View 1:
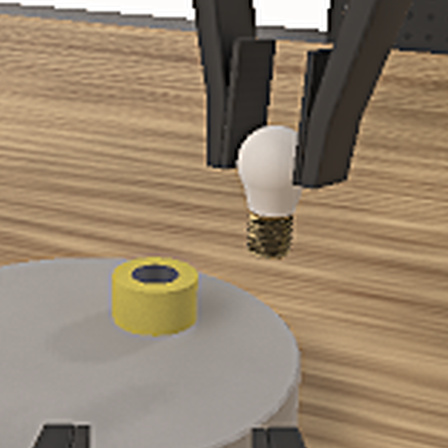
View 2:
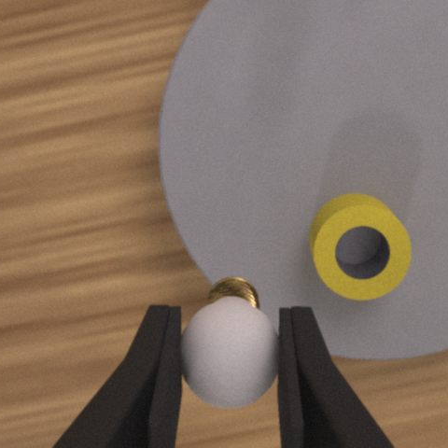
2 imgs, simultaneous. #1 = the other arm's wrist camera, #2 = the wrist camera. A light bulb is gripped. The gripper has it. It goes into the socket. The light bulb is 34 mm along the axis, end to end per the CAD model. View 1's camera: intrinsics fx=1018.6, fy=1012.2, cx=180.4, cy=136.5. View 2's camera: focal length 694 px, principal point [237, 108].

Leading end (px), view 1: [268, 251]
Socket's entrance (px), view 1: [155, 274]
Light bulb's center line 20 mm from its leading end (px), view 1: [274, 180]
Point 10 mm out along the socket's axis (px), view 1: [155, 241]
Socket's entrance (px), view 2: [362, 252]
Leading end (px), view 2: [233, 300]
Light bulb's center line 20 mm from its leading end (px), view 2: [230, 341]
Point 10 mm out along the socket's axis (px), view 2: [369, 266]
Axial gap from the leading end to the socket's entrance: 12.0 mm
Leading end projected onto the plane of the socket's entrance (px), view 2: [234, 282]
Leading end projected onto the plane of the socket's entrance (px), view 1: [266, 293]
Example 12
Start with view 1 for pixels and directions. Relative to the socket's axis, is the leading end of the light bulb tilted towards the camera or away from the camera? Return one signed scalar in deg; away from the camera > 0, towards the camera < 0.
-2
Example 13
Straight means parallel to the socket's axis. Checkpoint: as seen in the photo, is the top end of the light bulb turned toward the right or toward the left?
right
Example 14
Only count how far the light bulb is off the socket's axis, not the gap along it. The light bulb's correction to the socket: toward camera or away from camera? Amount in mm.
Away from camera, 9.8 mm.
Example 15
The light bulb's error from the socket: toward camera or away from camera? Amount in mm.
Toward camera, 9.8 mm.
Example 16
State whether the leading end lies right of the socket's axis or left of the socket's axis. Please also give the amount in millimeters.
30.5 mm right
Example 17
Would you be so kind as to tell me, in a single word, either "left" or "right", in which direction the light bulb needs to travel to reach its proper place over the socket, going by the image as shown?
left
